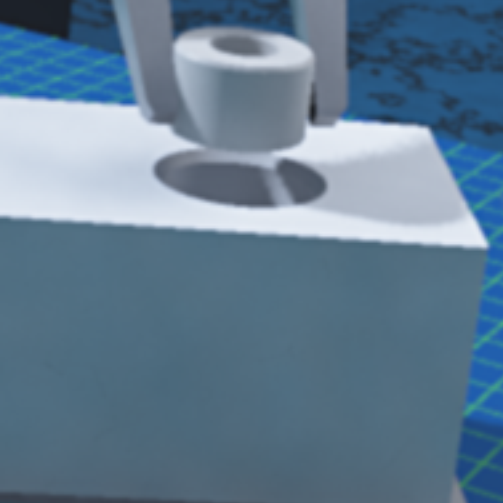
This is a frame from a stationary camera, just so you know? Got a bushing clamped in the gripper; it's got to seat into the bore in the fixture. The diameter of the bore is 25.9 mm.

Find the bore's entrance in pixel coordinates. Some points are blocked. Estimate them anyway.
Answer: [240, 176]
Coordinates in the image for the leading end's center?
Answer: [235, 129]
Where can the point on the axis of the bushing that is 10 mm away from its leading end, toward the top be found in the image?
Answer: [241, 73]
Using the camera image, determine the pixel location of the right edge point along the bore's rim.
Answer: [315, 185]
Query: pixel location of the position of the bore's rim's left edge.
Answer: [164, 168]
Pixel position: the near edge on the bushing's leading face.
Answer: [233, 151]
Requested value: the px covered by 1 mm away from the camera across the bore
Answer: 2.0
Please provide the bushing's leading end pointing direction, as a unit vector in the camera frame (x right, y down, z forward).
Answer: [-0.11, 0.95, 0.31]
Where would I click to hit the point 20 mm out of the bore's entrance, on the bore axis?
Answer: [252, 64]
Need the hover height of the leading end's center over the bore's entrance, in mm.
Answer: 7 mm
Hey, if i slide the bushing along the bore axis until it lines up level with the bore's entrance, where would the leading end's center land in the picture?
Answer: [231, 169]
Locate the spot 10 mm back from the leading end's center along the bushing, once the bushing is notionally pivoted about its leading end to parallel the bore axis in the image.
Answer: [241, 73]
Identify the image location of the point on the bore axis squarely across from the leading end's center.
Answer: [244, 136]
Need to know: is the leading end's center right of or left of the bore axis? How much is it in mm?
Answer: left, 2 mm
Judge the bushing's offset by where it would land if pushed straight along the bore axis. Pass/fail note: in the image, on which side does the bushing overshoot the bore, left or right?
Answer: Left
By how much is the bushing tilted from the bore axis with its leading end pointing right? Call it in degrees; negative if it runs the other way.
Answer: 0
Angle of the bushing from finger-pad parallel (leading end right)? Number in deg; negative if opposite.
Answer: 0
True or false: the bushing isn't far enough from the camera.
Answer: False
